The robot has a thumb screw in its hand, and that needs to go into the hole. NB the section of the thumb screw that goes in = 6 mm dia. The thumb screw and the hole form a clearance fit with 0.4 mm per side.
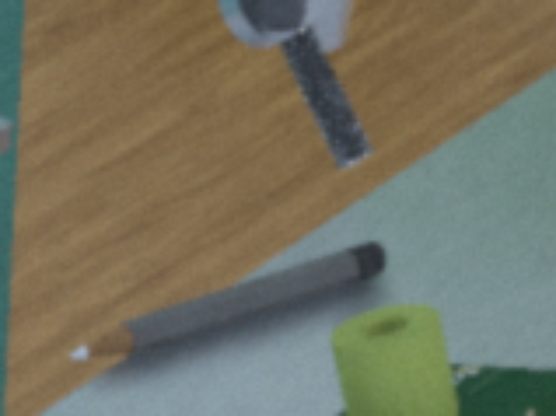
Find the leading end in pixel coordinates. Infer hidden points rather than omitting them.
[356, 159]
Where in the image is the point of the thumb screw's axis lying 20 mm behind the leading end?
[295, 36]
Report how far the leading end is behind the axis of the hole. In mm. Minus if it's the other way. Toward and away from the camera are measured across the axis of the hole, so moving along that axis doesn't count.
-2
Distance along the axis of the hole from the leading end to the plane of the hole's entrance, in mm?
27 mm
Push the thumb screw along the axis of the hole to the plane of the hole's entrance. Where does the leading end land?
[390, 328]
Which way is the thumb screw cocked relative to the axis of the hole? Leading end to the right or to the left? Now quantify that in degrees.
right, 14°
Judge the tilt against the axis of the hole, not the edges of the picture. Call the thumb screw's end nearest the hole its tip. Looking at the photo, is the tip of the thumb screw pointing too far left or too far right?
It's pointing too far right.
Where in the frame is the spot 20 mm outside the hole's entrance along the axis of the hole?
[358, 200]
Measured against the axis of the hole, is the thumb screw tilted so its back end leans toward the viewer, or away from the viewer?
away
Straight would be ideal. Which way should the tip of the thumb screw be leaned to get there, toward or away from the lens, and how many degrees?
Away from the lens, 8°
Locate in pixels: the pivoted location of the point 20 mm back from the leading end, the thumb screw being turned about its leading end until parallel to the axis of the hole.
[328, 27]
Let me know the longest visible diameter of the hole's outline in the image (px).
47 px
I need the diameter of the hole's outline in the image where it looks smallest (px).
15 px
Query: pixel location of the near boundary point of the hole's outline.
[386, 333]
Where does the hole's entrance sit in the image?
[384, 326]
